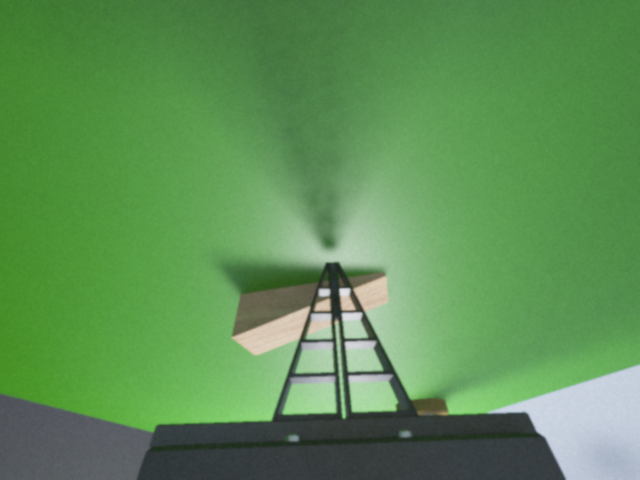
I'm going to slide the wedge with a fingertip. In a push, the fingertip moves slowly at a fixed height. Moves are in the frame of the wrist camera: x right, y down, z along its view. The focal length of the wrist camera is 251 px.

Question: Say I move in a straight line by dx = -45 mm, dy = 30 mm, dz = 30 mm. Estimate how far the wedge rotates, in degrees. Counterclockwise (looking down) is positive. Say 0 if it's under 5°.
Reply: 13

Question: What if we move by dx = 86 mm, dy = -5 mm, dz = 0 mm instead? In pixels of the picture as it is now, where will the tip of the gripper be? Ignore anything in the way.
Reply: (494, 255)
